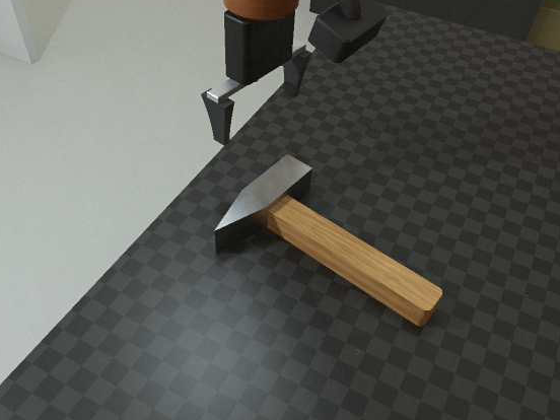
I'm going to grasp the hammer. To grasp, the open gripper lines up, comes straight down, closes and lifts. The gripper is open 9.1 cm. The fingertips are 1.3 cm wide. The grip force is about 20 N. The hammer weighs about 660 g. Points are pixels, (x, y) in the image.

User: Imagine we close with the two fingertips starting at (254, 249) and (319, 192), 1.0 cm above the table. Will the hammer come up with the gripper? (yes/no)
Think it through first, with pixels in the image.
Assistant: Way in: clear.
The fingers overlap it by 1.2 cm from their tips.
Width at the pads: 2.5 cm
Once gripped, the pads press on it head-on.
Weight: about 660 g
Center of mass: (274, 202), 2.1 cm horizontally from the middle of where it's gripped
The pads can hold that.
Answer: yes
